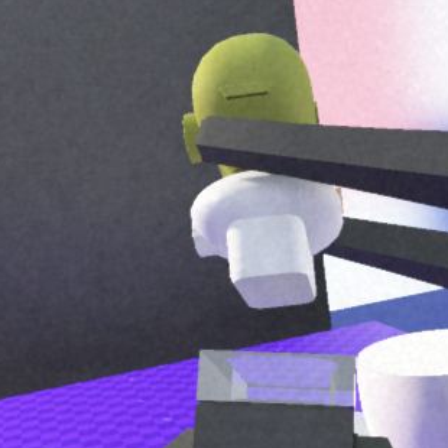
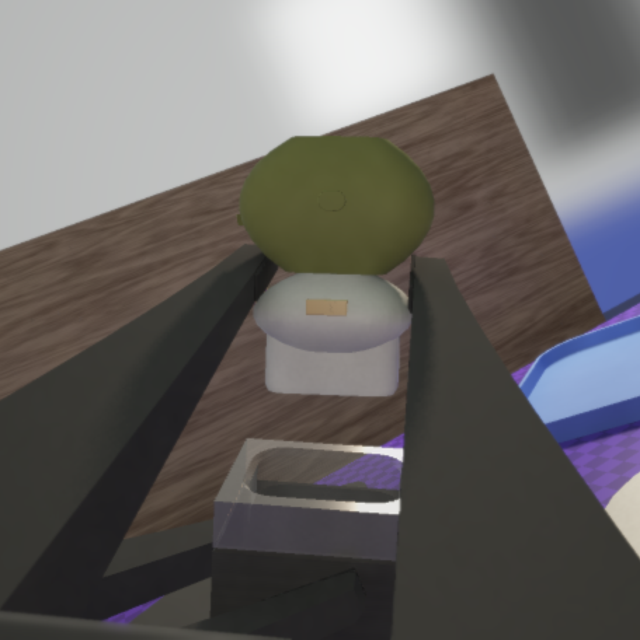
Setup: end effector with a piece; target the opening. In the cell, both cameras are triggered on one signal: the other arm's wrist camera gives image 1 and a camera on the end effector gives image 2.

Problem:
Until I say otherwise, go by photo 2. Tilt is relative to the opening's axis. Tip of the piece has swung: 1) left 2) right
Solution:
2

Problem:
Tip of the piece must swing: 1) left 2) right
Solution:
1

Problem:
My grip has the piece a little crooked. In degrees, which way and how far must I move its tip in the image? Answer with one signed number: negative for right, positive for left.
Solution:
2°

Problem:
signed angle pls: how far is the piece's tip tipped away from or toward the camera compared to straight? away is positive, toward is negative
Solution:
-8°

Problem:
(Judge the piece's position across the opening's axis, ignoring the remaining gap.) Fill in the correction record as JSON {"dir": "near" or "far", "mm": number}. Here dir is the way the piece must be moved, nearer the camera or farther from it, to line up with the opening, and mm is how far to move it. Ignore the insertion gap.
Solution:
{"dir": "near", "mm": 3}
